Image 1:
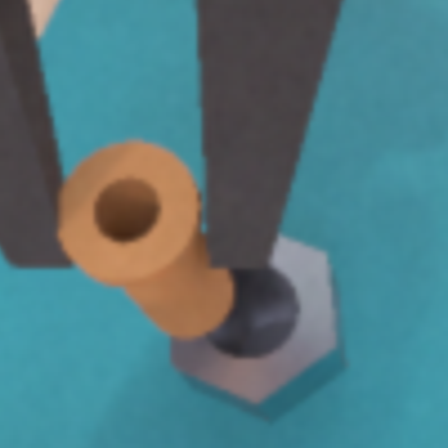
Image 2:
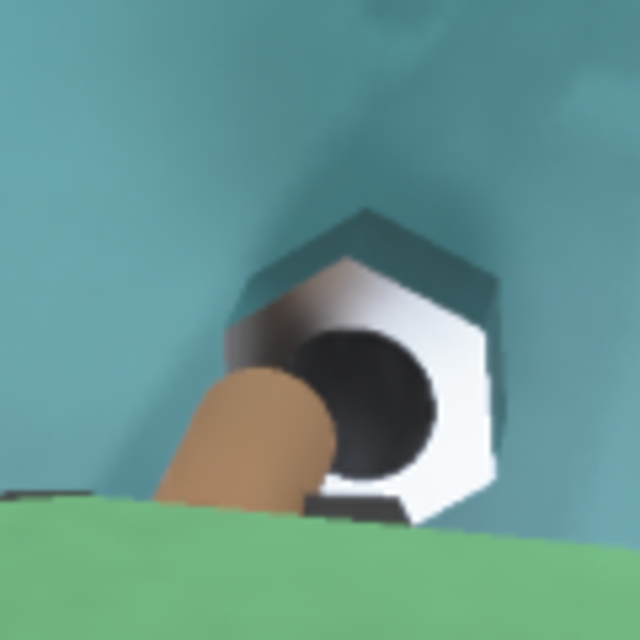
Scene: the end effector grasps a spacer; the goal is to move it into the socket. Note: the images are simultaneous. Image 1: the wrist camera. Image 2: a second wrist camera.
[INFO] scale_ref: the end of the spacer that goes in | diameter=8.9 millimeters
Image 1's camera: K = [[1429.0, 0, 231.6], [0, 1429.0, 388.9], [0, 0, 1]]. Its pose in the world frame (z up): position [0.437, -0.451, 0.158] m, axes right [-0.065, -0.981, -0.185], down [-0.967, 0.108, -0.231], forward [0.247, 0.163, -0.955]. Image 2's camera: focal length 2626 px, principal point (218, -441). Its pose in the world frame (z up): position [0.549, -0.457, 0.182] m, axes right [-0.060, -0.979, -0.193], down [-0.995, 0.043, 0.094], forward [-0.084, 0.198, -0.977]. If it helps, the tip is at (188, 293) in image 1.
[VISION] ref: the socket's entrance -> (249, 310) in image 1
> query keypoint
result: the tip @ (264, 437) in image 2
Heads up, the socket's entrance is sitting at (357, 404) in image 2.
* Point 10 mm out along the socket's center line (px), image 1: (230, 280)
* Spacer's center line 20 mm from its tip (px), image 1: (137, 224)
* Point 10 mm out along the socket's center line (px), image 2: (333, 472)
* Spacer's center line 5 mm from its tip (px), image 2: (249, 473)
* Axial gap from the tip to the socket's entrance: 6 mm
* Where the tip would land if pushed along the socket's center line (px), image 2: (281, 396)
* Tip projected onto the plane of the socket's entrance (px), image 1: (201, 311)
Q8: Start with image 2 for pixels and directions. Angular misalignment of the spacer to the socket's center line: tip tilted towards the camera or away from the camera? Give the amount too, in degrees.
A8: Towards, 0.3°
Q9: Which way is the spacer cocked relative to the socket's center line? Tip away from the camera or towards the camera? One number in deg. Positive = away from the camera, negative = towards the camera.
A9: -0.3
